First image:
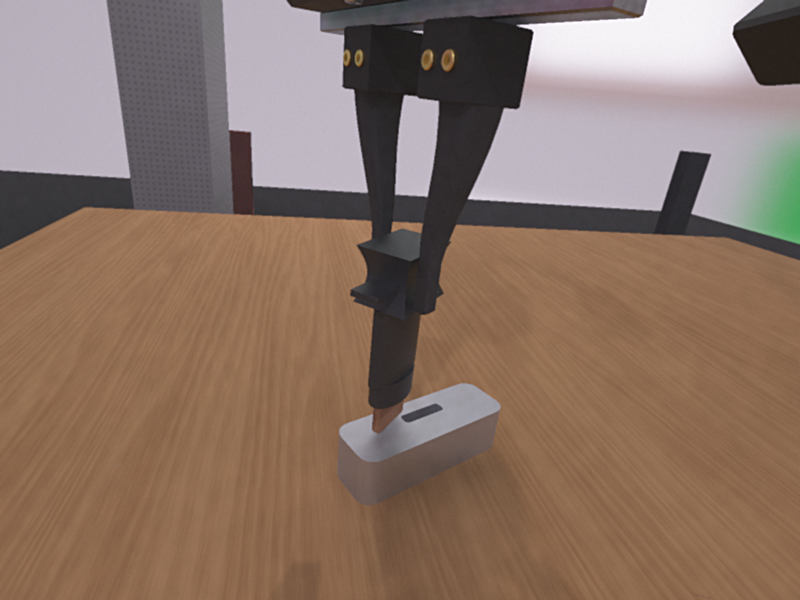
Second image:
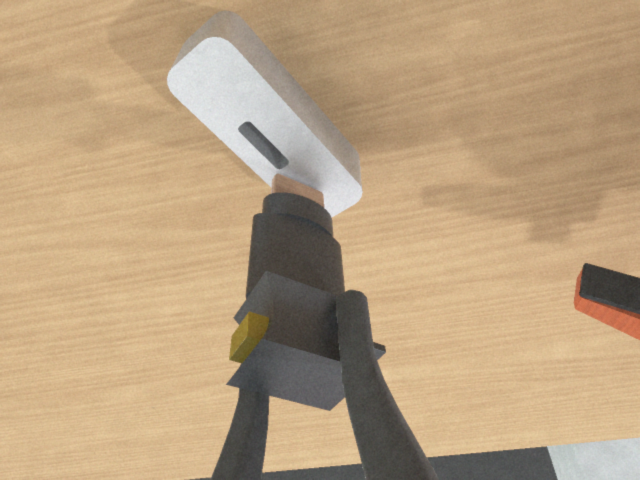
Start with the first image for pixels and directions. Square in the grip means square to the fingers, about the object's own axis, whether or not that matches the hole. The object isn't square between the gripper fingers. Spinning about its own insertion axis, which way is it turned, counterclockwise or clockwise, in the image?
counterclockwise
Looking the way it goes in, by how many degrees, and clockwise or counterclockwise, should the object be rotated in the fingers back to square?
It should be rotated 26° clockwise back to square.
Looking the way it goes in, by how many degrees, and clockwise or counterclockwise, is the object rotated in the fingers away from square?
It's rotated 26° counterclockwise away from square.
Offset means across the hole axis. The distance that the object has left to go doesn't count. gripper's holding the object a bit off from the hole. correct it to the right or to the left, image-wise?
to the right
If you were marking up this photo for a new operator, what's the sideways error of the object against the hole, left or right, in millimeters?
Left, 13.6 mm
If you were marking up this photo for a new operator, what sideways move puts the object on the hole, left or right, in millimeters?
Right, 13.6 mm
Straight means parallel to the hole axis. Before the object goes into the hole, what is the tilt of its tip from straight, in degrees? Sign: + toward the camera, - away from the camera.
-3°
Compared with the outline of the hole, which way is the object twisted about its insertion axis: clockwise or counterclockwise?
It's twisted counterclockwise.
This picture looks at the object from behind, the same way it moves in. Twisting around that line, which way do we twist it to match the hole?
Clockwise.
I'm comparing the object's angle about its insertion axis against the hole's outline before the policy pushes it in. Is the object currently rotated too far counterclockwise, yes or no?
Yes.
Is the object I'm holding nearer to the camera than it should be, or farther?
It's nearer than it should be.
